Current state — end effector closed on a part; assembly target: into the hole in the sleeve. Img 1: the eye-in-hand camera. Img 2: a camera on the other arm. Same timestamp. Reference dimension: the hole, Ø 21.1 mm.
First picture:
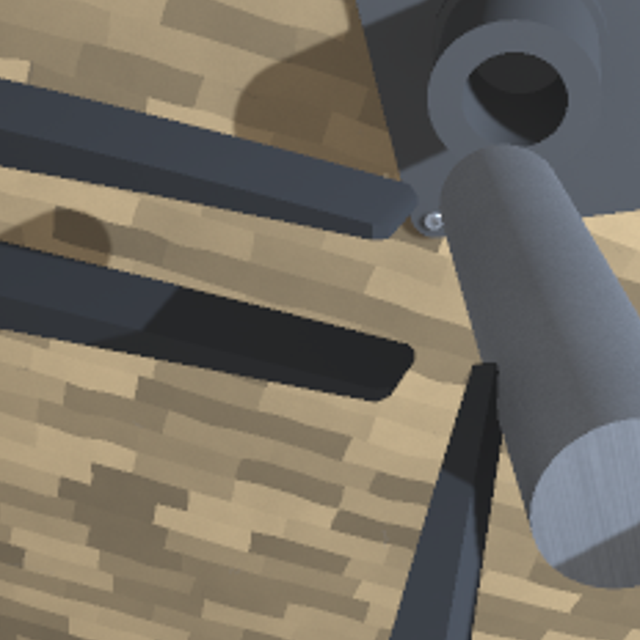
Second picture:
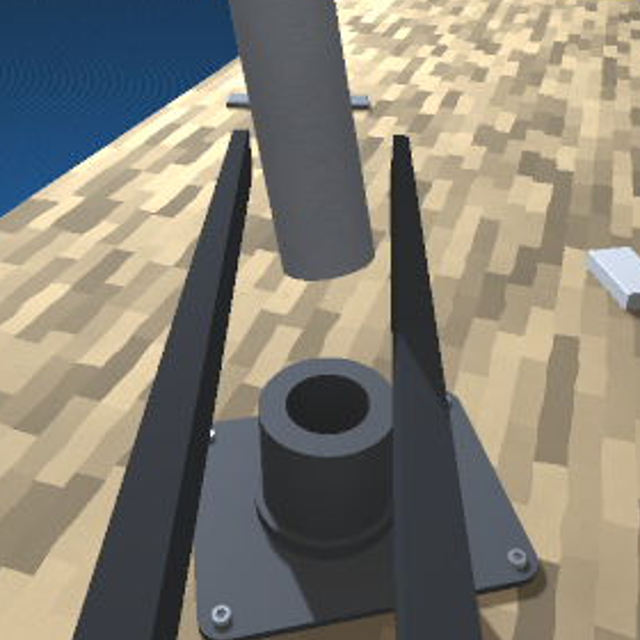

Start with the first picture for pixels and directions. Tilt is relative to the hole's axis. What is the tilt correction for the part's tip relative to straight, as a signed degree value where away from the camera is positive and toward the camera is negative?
-10°

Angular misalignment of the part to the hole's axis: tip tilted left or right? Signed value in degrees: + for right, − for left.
-10
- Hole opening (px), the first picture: [514, 100]
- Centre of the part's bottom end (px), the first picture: [500, 203]
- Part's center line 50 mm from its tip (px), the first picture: [554, 327]
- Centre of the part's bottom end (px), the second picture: [328, 260]
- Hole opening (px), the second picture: [327, 403]
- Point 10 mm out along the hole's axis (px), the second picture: [328, 371]
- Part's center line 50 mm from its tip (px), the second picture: [287, 31]
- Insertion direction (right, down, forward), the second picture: [-0.01, 0.88, 0.48]
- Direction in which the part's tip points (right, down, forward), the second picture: [0.16, 0.94, 0.31]
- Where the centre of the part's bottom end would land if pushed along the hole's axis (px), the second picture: [328, 405]
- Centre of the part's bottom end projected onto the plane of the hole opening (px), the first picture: [510, 100]
